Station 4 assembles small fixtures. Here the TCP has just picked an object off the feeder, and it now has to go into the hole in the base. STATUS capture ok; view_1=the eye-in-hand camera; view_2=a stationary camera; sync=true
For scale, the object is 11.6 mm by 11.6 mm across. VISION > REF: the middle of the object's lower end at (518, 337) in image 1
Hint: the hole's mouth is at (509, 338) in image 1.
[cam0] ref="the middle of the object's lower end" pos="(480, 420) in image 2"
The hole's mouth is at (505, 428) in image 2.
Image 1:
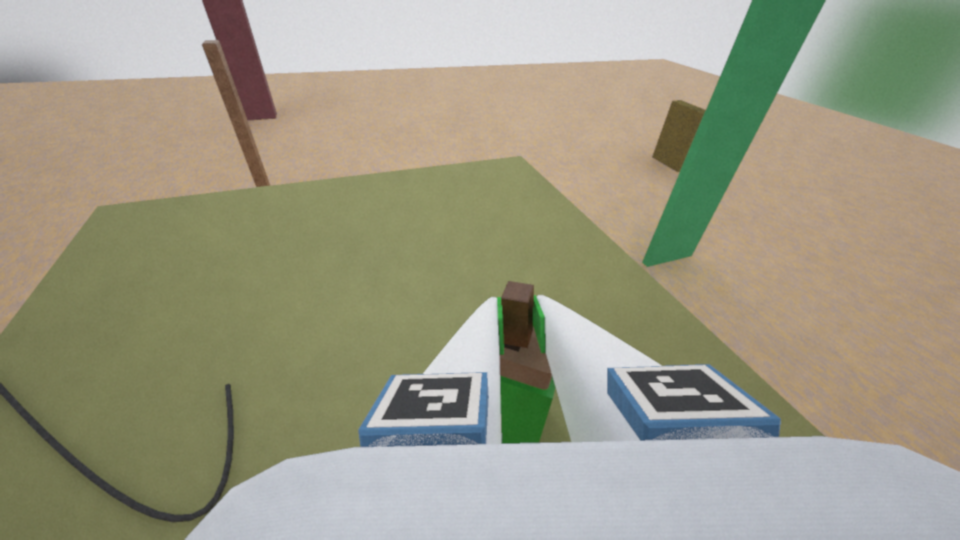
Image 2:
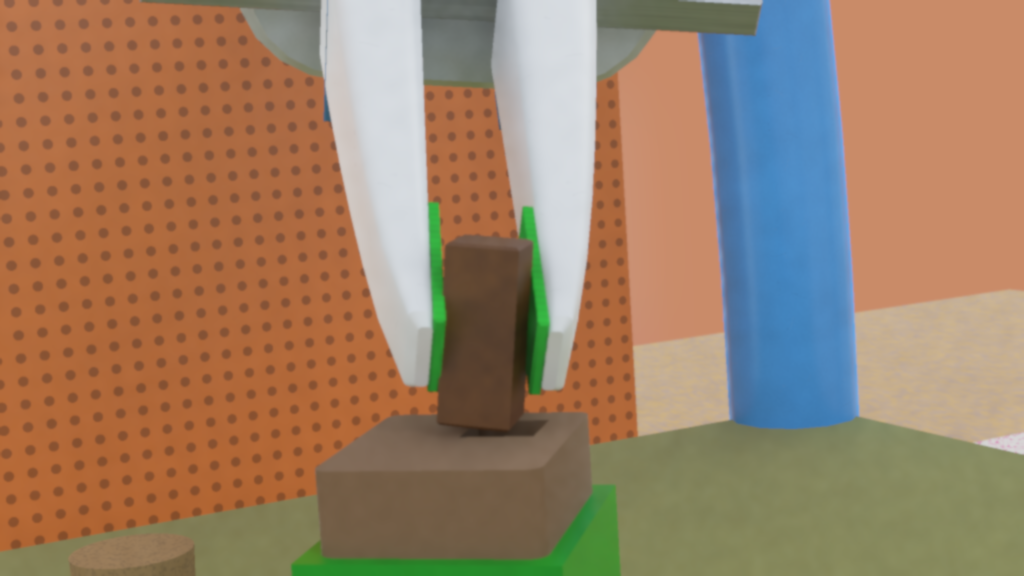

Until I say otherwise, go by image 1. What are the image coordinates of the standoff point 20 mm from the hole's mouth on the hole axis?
(514, 309)
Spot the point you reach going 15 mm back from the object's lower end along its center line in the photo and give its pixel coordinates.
(518, 314)
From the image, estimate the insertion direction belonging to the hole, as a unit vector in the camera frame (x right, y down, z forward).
[-0.04, 0.76, 0.65]
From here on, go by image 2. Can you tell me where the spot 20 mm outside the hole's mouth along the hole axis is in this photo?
(496, 303)
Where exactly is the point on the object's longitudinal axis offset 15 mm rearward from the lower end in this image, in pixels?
(485, 327)
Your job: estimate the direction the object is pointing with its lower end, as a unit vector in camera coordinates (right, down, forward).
[-0.05, 0.99, 0.16]
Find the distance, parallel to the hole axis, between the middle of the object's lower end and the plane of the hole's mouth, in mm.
1.5 mm
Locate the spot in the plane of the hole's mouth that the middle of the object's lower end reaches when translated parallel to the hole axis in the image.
(481, 430)
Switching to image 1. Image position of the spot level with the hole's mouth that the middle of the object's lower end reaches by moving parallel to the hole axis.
(517, 339)
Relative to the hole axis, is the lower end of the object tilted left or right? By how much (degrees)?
7 deg right
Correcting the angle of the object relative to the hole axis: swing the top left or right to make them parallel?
Right
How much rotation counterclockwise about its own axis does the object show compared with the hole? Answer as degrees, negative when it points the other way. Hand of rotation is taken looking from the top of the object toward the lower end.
1
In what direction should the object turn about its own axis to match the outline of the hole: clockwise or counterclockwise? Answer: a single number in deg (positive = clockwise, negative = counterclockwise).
1
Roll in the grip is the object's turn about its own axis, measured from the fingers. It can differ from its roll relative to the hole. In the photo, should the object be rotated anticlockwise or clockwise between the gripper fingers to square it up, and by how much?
It should be rotated 18° anticlockwise between the fingers.
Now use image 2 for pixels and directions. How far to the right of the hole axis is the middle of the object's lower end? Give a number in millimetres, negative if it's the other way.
-3.7
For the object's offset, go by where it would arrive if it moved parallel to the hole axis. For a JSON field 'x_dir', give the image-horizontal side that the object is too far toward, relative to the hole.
left
